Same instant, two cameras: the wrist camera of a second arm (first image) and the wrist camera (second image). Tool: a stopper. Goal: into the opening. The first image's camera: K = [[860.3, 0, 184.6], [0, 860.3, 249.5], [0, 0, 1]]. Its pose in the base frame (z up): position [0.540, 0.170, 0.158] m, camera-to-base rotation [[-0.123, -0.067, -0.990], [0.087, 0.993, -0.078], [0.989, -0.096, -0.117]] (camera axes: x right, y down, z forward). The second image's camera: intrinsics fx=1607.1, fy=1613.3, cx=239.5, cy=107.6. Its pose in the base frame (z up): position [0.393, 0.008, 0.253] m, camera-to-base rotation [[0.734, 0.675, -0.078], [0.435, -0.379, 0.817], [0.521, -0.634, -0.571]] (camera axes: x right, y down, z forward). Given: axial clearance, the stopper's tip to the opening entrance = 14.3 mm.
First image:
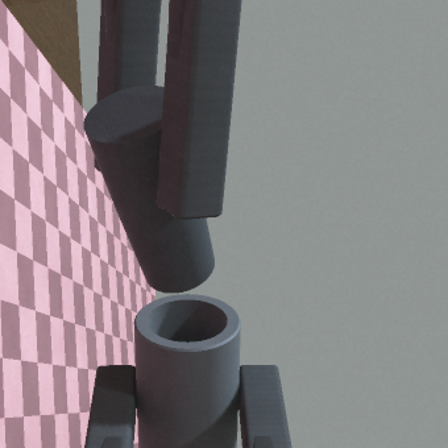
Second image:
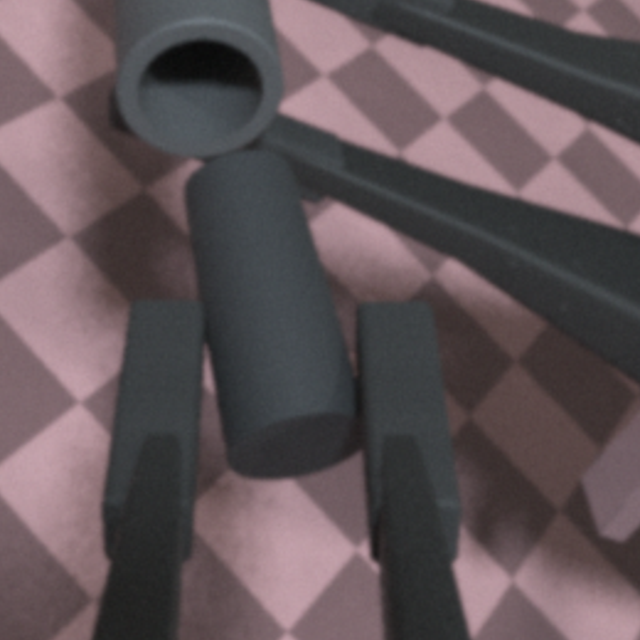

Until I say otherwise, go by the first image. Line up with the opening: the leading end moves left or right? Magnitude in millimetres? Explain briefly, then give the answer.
Leading end at [179, 267], opening at [187, 320]
Gap along the axis ≈ 14.3 mm
Pushed straight in, it lands at [180, 333]
Its miss has a component of 7.4 px left
Scale that way ≈ 5.15 px/mm
Offset = 7.4 / 5.15 = 1.4 mm
Answer: right, 1.4 mm
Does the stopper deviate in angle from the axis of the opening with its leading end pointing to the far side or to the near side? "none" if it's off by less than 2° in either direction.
far side
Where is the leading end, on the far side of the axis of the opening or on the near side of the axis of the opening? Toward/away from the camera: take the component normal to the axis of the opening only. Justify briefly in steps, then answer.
The first image: leading end at [179, 267], opening at [187, 320]
The second image: leading end at [237, 183], opening at [200, 91]
Let g be the gap along the axis, d the offset away from the first image's camera, and s the offset to the right in the first image
s ≈ -1.4 mm
In the first image it looks 9.7 mm out along the axis: 0.85 g + 0.53 d = 9.7
In the second image it looks 3.2 mm across the axis (right is positive): -0.85 d + 0.52 s = 3.2
Solving: g = 14.3 mm, d = -4.6 mm
Answer: near side
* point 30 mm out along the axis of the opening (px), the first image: [187, 178]
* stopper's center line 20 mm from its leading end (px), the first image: [153, 183]
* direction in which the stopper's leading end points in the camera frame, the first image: [0.22, 0.73, 0.65]
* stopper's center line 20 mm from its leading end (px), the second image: [272, 330]
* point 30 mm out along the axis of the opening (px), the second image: [217, 249]
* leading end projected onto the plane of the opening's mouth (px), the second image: [228, 112]
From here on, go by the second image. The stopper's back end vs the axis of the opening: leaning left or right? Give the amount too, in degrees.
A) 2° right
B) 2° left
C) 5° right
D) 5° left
C
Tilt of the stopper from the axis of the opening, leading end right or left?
left
